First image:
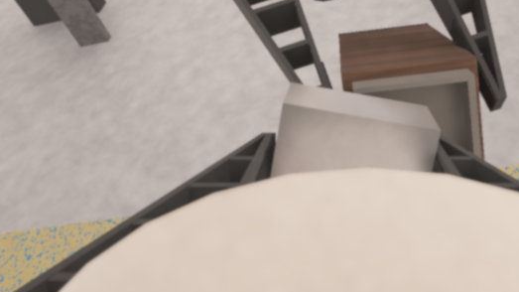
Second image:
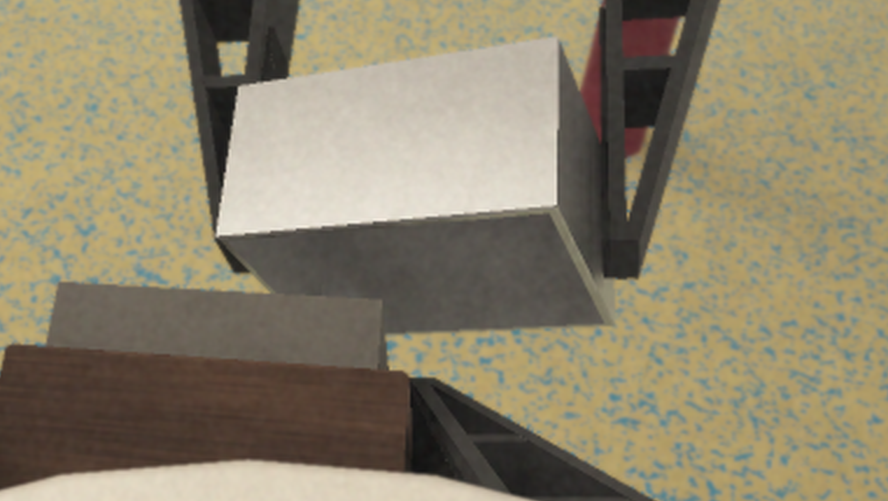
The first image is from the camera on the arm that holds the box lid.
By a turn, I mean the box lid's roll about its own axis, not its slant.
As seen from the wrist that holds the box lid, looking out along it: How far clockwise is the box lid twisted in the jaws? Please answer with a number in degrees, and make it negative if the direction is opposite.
+10

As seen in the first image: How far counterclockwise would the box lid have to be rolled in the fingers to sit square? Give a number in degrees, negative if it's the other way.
+10
